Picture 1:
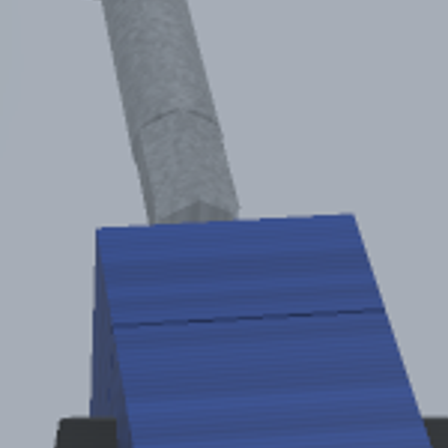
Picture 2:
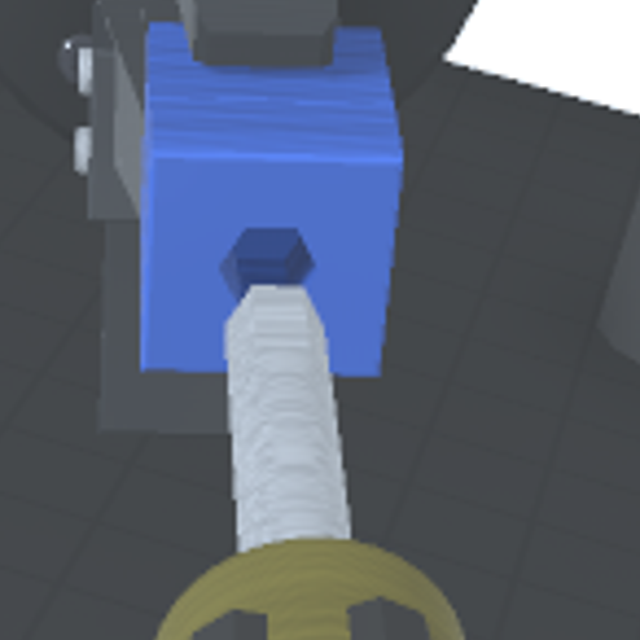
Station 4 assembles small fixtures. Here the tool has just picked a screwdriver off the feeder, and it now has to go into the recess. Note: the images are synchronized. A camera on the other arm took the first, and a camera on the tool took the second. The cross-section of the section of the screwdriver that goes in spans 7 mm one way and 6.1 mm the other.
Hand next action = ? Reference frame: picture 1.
It's lined up and straight, so guide it straight in.
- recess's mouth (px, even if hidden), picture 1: [214, 315]
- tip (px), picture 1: [197, 231]
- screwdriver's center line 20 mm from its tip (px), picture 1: [159, 68]
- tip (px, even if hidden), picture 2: [274, 324]
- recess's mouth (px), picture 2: [268, 269]
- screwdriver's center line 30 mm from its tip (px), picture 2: [295, 551]
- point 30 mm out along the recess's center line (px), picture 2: [287, 481]
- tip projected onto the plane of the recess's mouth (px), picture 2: [269, 267]
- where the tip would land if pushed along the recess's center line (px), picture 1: [216, 315]
